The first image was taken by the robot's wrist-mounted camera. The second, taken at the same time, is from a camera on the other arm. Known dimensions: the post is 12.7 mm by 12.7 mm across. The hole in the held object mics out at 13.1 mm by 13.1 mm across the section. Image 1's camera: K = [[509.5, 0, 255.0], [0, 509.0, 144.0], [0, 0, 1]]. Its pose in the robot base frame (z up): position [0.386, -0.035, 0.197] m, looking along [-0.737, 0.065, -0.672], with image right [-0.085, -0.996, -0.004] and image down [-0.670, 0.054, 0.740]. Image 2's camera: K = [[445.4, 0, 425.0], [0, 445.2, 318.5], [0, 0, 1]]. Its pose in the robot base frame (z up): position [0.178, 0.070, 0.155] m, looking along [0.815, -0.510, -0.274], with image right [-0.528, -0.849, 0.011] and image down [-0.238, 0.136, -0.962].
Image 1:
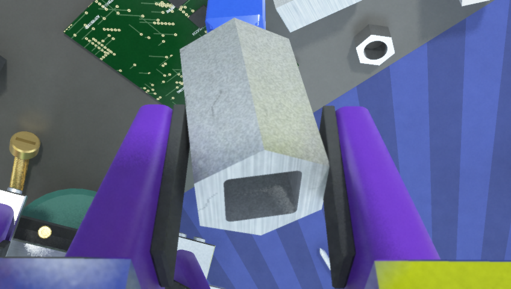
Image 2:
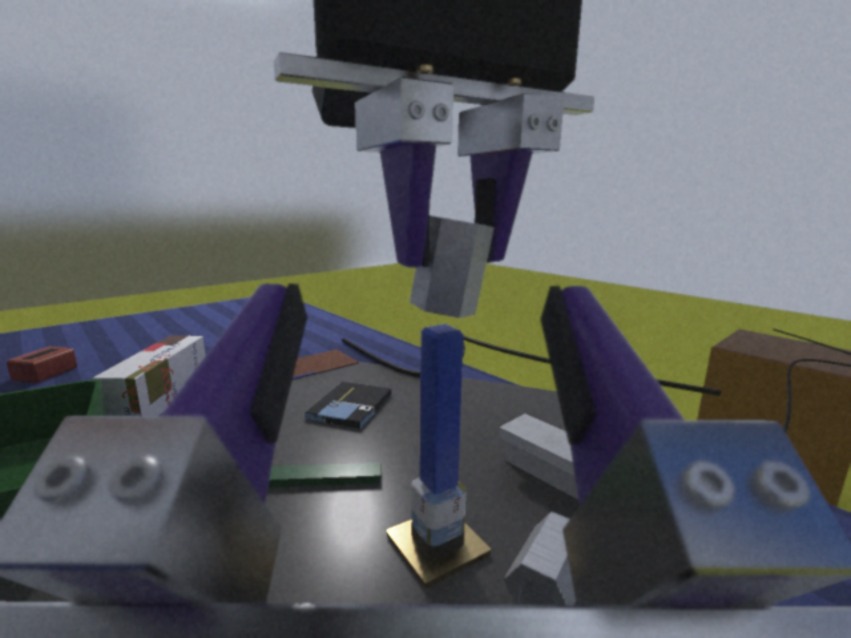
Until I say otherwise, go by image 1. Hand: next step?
Swing the held object's tail end 10 degrees left, pivoting on its leading end. Turn it 5 degrees counterclockwise, as seen from its tail end. Then slide it straight on.
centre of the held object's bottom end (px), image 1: (235, 67)
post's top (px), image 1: (236, 44)
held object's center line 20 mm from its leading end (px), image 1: (249, 136)
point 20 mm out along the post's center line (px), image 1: (233, 106)
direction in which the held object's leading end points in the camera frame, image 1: [-0.16, -0.76, 0.63]
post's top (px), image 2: (442, 328)
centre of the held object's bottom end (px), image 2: (442, 308)
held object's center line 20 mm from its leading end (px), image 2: (452, 257)
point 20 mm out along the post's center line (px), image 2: (443, 278)
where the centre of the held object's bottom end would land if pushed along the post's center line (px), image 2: (441, 328)
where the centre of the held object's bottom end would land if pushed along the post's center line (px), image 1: (236, 44)

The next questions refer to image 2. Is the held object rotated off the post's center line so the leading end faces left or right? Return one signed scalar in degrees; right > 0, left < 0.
-10

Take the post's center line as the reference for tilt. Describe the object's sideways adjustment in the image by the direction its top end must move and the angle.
Left, 10°
